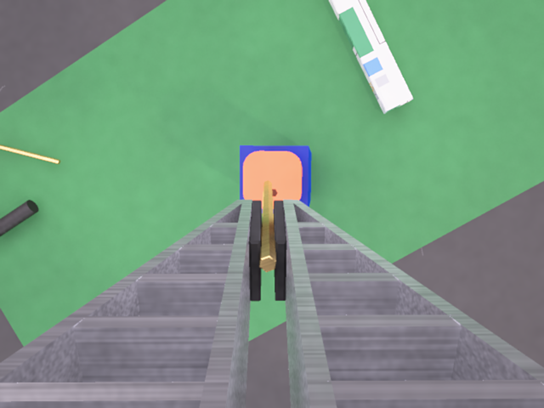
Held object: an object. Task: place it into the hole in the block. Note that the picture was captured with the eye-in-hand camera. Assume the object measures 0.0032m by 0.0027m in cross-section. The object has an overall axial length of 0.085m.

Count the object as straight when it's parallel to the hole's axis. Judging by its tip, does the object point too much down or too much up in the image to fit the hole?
up
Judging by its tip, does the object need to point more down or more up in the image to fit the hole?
down
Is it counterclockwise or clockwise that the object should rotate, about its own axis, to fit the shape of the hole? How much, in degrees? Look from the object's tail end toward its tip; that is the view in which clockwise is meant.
Hard to tell from this view: probably between 33 degrees clockwise and 2 degrees clockwise. I'd look again from closer, or from another side.
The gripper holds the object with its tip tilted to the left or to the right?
The tip is tilted to the left.
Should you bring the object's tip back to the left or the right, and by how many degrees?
The right, 6°
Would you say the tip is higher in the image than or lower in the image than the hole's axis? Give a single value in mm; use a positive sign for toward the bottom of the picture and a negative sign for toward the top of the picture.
-4
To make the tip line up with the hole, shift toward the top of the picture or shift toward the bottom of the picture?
down
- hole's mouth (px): (273, 192)
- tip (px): (267, 184)
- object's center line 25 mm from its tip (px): (267, 198)
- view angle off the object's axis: 10 degrees
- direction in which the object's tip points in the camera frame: [-0.01, -0.21, 0.98]
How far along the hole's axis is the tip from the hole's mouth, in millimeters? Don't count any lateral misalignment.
Can't tell exactly from nearly end-on: probably 11 to 31 mm. A look from the side would help.
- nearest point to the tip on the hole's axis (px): (266, 196)
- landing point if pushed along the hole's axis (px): (274, 182)
